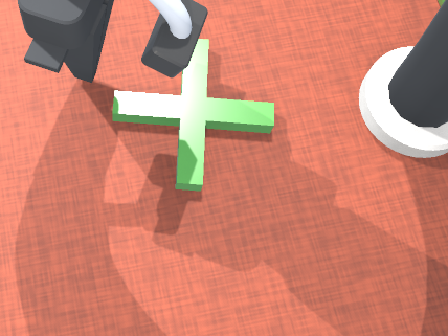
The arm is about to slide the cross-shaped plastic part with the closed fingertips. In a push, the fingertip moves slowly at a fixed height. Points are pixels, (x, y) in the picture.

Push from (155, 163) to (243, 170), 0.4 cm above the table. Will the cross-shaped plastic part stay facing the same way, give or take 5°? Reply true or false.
false

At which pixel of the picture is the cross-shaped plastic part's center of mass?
(192, 112)

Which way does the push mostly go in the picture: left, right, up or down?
right
